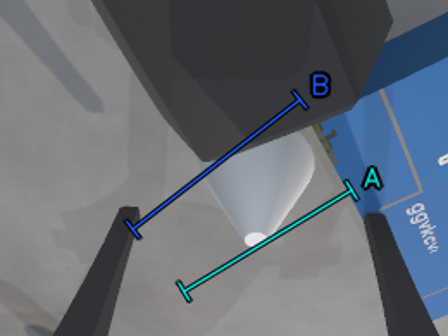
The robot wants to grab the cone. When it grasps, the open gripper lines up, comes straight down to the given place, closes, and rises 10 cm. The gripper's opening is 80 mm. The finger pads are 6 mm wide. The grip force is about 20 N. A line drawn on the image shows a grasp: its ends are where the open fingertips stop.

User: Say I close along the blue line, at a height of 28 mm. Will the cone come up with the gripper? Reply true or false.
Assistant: false
